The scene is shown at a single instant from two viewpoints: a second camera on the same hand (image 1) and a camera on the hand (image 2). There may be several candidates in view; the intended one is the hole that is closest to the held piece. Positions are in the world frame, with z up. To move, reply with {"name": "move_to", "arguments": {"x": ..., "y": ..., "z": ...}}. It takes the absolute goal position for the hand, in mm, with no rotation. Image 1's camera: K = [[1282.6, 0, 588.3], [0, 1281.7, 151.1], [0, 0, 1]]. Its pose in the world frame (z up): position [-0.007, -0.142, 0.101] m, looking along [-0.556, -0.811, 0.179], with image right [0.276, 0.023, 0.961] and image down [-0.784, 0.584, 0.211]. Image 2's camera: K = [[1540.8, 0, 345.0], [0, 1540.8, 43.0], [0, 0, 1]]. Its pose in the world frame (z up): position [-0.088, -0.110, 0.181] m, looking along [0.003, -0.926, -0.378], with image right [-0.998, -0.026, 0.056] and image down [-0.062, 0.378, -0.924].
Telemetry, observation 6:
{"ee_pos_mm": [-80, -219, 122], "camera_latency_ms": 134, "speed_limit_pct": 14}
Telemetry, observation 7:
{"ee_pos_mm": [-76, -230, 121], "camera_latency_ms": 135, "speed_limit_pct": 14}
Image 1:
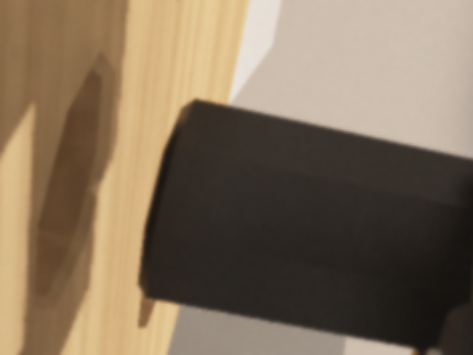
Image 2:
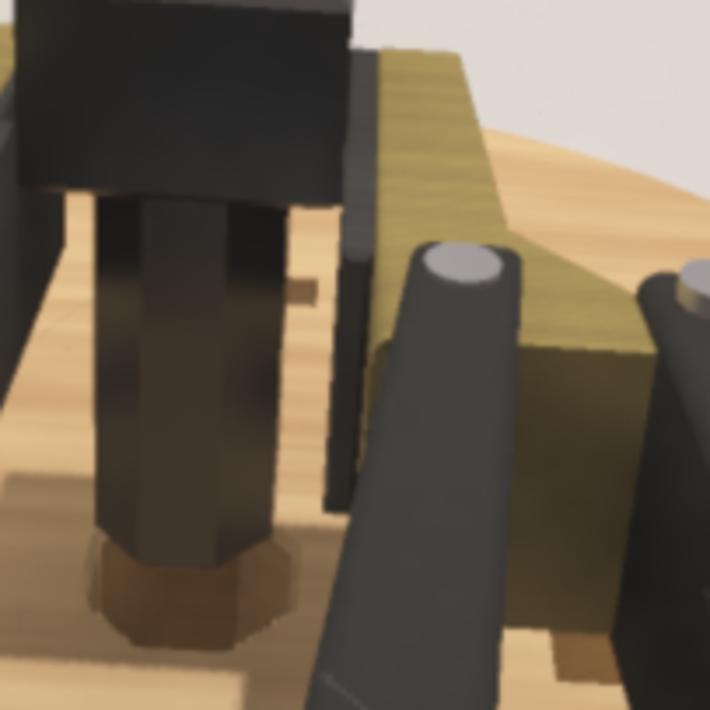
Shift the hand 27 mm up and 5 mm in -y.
{"name": "move_to", "arguments": {"x": -76, "y": -235, "z": 148}}

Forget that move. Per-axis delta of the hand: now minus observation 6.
[4, -11, -1]

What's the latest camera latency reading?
135 ms
